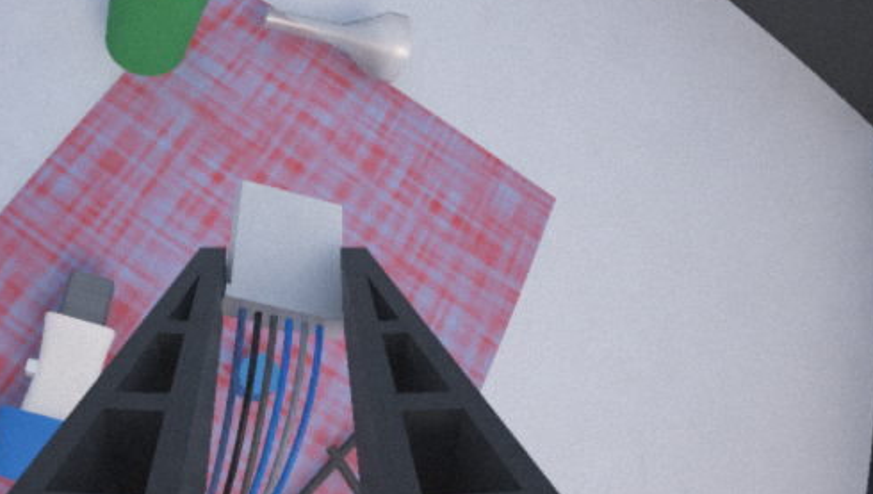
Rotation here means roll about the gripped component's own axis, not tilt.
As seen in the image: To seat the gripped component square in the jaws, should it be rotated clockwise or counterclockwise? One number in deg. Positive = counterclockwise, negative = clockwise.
+18
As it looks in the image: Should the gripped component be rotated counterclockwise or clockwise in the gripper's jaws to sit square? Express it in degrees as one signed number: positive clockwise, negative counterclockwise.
-18
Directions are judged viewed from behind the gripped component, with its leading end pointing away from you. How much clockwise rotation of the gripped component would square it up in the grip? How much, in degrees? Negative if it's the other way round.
-18
